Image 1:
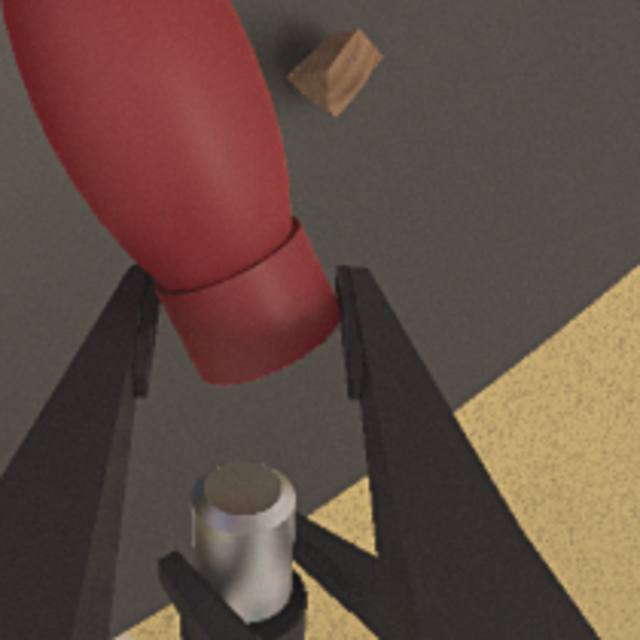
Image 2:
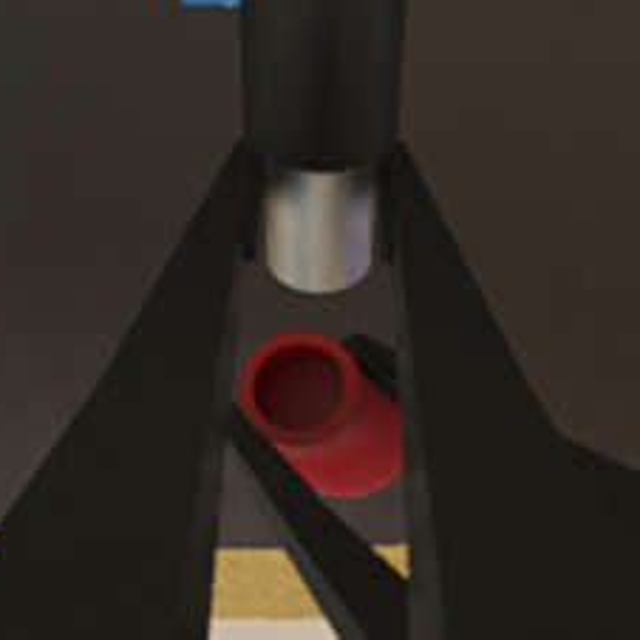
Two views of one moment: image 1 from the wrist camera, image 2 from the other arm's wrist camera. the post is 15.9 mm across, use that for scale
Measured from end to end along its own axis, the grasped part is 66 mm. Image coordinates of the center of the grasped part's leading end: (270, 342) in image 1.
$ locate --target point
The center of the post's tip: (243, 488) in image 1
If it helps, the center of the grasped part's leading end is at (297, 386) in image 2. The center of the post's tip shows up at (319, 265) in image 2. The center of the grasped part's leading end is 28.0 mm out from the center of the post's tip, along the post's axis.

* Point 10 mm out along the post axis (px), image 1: (243, 441)
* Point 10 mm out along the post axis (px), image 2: (318, 309)
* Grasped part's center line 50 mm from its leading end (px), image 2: (348, 436)
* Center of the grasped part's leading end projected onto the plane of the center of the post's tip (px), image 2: (297, 272)
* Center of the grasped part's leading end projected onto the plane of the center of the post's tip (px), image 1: (267, 485)
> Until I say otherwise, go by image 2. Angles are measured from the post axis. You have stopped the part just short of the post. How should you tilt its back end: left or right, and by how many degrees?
Left, 12°
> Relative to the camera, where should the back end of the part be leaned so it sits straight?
Toward the camera
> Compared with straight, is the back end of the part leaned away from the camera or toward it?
Away from the camera
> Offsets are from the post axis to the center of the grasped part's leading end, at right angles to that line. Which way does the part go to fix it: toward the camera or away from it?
Away from the camera, 1.6 mm.
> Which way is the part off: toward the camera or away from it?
Toward the camera, 1.6 mm.
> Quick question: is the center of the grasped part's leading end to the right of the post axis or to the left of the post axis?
Left
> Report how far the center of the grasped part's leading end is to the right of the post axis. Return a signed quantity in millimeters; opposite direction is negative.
-3.3
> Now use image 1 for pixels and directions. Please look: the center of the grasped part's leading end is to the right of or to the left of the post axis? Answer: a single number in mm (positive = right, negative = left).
3.6
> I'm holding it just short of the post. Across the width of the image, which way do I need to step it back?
To the left.
